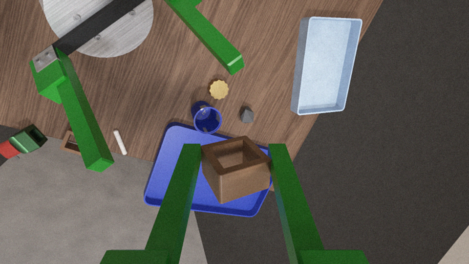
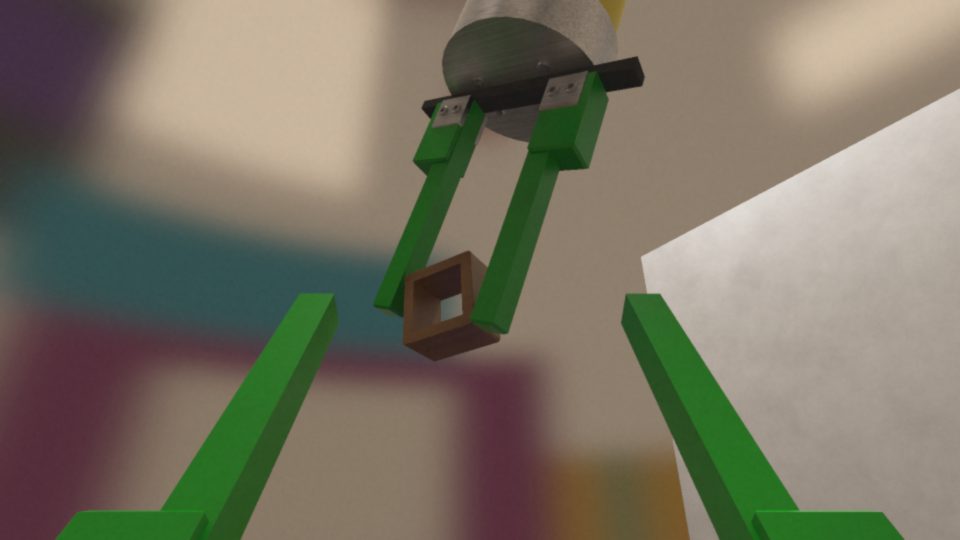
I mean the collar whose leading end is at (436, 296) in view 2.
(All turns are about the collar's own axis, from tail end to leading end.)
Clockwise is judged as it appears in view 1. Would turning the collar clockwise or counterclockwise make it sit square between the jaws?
clockwise
